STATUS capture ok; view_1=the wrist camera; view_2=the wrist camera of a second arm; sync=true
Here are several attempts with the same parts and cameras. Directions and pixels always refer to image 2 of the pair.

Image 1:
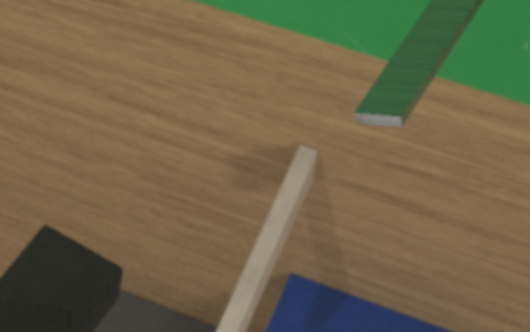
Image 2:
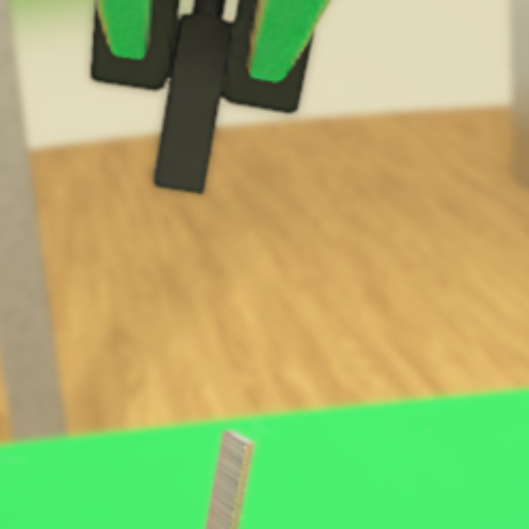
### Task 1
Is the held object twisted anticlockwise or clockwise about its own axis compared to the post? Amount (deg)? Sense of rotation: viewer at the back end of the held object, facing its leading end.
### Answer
27° clockwise
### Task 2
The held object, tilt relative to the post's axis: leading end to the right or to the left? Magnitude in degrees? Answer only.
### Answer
0°
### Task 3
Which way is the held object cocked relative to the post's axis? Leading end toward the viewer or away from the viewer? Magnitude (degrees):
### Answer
0°
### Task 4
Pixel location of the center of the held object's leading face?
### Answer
(177,188)
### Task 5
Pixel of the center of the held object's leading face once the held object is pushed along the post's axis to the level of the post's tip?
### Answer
(144,384)
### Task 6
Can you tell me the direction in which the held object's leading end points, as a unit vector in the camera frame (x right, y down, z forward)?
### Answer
[-0.17, 0.92, 0.35]

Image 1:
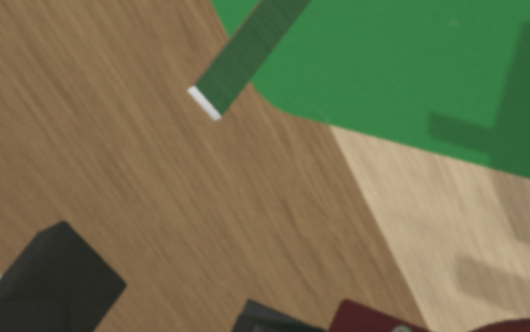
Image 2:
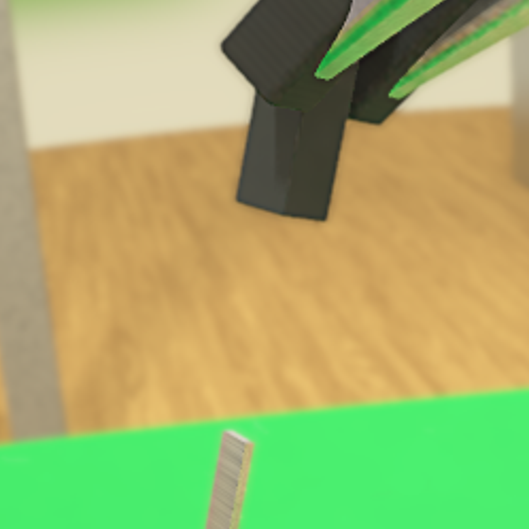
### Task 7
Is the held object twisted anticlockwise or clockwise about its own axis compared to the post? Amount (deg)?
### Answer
0°
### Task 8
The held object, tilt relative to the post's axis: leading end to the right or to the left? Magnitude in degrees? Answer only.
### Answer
0°
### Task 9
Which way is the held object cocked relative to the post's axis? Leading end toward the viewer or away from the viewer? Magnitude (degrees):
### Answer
0°
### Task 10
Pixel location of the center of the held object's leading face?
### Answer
(279,212)
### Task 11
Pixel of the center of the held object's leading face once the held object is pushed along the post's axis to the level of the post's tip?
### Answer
(238,436)
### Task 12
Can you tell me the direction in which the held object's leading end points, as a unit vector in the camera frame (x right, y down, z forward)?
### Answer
[-0.17, 0.92, 0.35]

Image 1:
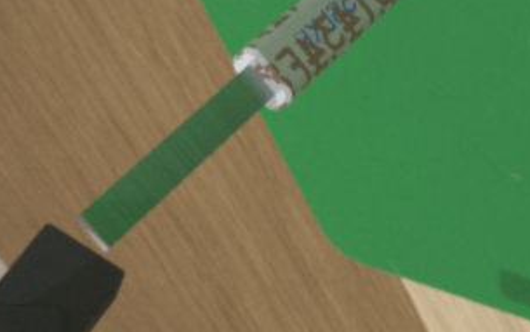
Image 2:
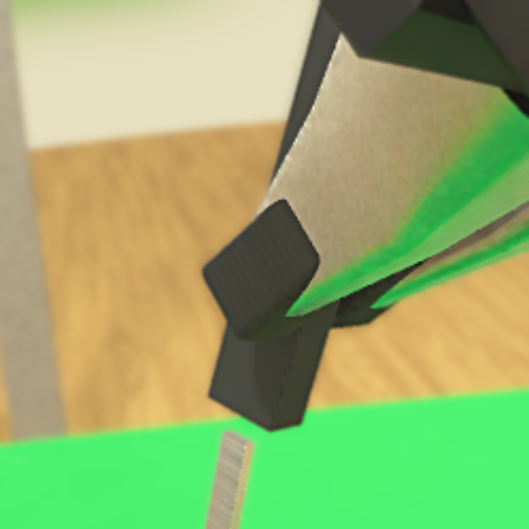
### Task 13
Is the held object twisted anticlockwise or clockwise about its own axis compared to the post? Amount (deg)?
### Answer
19° anticlockwise
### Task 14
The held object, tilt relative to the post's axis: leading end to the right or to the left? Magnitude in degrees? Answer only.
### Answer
5° left
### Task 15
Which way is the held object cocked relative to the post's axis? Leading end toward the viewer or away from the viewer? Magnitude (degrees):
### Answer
7° away
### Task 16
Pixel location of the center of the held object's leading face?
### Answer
(253,412)
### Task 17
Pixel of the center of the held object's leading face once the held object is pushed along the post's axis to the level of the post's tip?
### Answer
(248,440)
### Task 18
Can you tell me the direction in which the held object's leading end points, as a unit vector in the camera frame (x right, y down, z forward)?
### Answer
[-0.24, 0.85, 0.46]

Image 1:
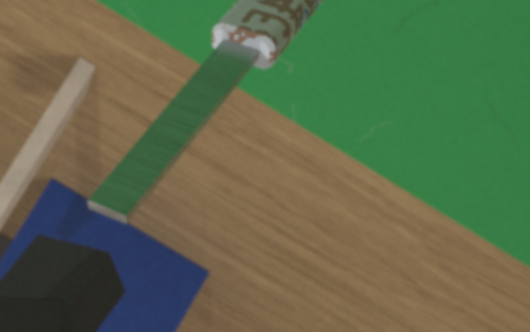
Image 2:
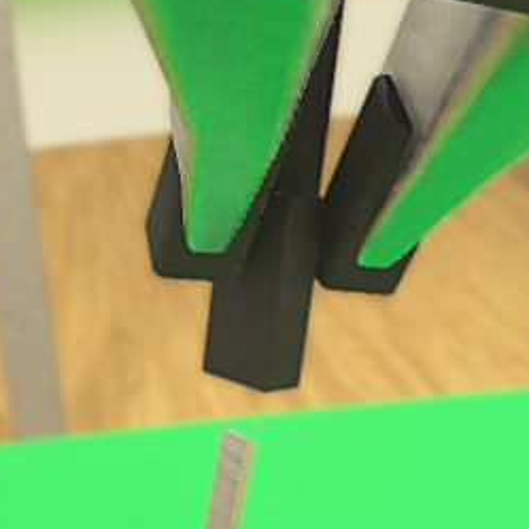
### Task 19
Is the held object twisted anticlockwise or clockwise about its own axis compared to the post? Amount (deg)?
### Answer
16° anticlockwise
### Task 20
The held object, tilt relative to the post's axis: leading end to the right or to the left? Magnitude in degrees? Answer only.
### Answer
3° right
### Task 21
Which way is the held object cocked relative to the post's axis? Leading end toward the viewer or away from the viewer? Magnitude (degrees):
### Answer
1° away
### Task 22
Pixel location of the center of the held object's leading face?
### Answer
(250,380)
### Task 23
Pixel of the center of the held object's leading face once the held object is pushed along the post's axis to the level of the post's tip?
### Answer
(238,439)
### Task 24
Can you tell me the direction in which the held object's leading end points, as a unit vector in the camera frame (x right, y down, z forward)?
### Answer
[-0.11, 0.92, 0.37]

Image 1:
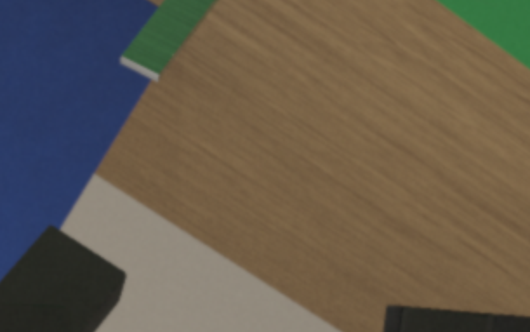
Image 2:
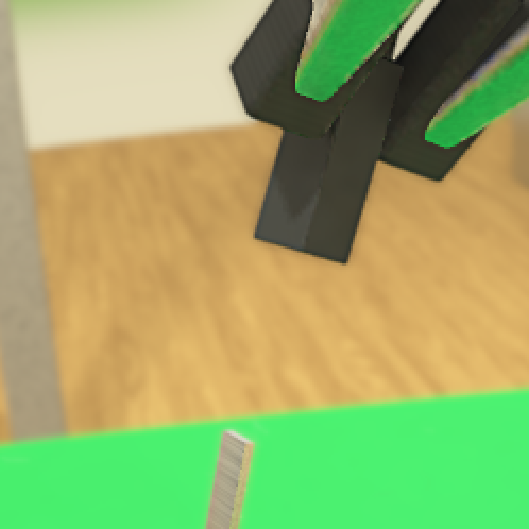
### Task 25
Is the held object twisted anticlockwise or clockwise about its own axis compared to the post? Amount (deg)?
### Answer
3° clockwise
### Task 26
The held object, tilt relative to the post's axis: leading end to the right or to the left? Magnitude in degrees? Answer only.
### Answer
5° left
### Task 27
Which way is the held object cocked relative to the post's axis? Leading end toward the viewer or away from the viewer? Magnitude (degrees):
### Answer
6° toward
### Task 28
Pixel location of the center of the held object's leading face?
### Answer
(298,252)
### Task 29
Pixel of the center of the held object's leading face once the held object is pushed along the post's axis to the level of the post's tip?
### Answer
(259,458)
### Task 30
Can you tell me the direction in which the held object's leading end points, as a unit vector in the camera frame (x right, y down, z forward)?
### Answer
[-0.26, 0.93, 0.26]

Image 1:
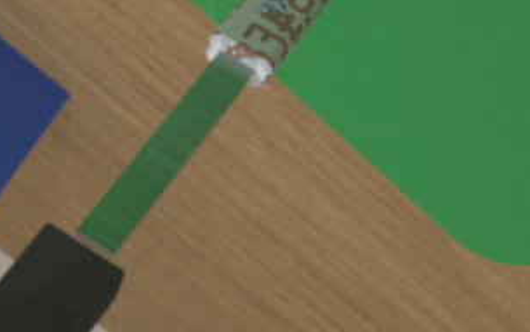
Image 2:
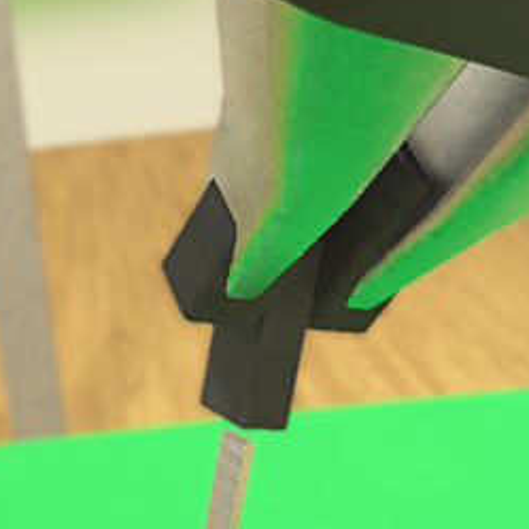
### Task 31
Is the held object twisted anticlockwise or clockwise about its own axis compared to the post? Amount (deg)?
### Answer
0°
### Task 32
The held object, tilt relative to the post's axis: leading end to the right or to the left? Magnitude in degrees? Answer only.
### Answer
0°
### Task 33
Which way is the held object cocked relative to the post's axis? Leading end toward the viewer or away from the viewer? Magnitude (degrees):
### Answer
0°
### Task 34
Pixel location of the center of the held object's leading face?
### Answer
(242,417)
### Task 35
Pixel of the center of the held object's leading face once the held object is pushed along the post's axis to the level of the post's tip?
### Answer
(238,436)
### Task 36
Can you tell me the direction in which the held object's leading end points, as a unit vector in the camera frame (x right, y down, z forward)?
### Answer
[-0.17, 0.92, 0.35]
